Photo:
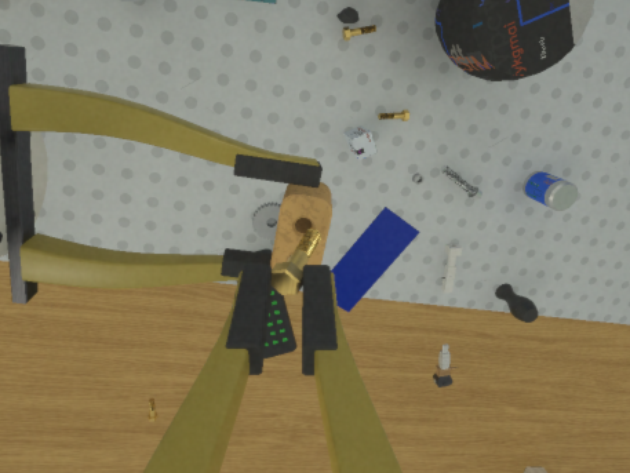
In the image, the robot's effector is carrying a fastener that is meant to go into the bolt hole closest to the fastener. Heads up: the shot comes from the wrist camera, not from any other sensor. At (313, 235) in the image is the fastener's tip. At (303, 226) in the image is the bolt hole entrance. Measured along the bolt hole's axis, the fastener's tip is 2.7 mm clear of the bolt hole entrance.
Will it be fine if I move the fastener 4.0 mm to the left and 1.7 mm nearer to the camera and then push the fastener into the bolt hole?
Not yet. Tilt the fastener's tail end 17° to the right and 12° nearer to the camera, pivoting on its tip. Then make that move, and guide it straight in.

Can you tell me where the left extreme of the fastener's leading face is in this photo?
(306, 232)

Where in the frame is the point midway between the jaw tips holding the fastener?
(287, 277)

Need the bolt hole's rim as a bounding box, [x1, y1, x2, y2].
[294, 218, 312, 234]

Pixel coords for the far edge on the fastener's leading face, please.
(313, 241)

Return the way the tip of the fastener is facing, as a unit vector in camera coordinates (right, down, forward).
[0.37, -0.47, 0.80]

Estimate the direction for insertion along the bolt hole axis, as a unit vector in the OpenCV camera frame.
[0.07, -0.33, 0.94]

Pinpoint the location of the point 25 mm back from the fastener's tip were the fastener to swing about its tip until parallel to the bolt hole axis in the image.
(311, 269)

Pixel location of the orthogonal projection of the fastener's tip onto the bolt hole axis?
(303, 229)

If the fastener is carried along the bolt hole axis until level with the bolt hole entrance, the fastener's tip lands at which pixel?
(313, 232)
